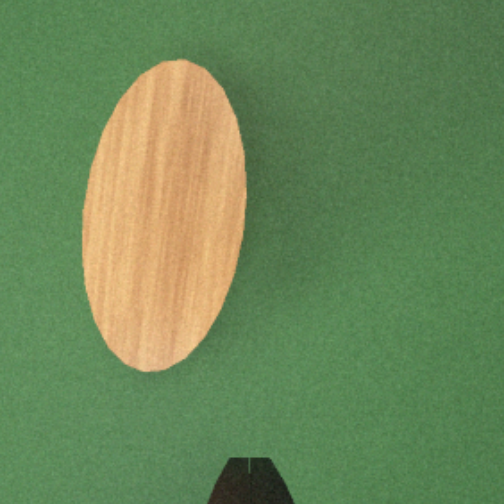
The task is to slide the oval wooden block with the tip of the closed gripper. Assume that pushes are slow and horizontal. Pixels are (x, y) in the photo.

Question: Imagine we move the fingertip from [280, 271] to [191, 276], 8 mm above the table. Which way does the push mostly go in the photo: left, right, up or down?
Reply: left

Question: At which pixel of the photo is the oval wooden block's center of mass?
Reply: [169, 223]

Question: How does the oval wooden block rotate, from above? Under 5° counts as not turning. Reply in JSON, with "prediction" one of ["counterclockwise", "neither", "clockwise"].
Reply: {"prediction": "clockwise"}
